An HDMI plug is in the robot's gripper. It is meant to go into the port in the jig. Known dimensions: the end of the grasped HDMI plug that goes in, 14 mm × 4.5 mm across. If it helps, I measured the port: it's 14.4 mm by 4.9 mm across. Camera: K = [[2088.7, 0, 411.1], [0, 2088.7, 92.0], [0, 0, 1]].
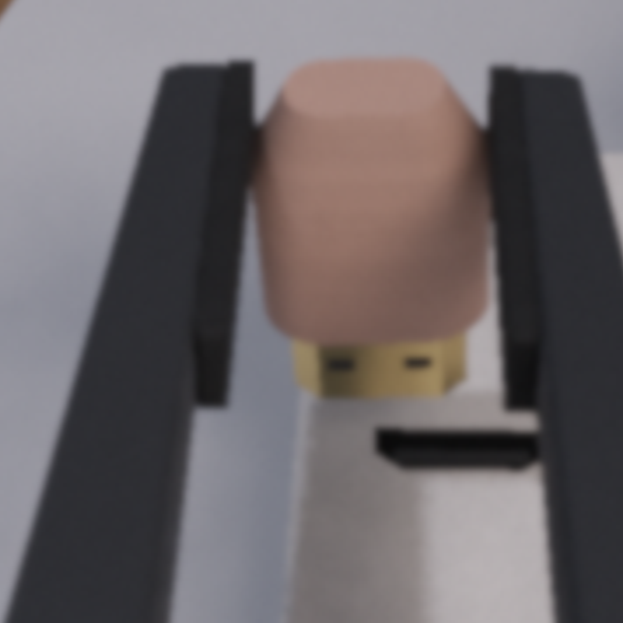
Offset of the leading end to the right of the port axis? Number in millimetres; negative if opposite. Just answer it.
-6.7
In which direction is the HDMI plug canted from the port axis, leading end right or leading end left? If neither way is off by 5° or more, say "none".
none
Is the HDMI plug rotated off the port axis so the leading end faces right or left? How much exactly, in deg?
2.4° right
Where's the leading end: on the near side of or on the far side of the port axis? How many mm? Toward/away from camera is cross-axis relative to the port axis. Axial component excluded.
1.3 mm to the far side
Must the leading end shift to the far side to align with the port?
no
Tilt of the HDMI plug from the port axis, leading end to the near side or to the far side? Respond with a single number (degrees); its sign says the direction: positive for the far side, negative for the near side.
5.3
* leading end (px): [382, 379]
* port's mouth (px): [462, 449]
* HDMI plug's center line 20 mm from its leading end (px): [371, 197]
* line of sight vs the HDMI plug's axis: 42.9°
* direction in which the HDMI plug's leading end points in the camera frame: [0.03, 0.77, 0.63]
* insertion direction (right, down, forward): [-0.01, 0.83, 0.56]
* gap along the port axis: 6.3 mm
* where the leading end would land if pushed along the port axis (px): [381, 436]
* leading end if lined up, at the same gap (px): [464, 392]
